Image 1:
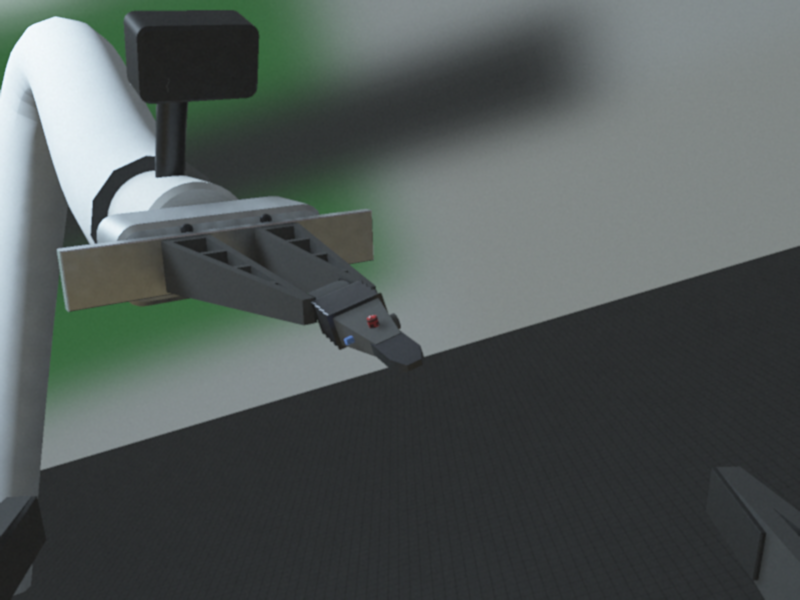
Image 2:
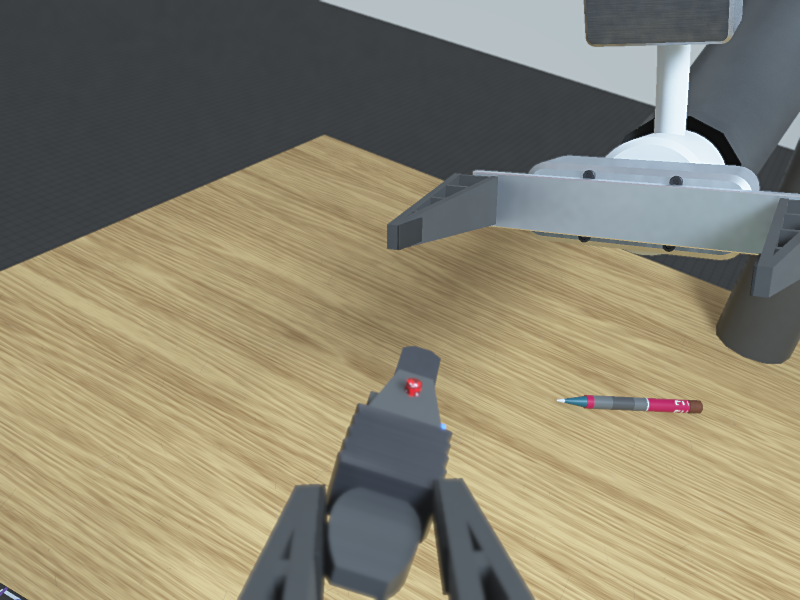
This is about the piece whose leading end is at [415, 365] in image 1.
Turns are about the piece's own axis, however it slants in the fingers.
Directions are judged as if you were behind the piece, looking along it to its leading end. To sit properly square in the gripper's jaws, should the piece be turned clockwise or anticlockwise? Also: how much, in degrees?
anticlockwise, 16°
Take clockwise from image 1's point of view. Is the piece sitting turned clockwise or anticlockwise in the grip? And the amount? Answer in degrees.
anticlockwise, 16°
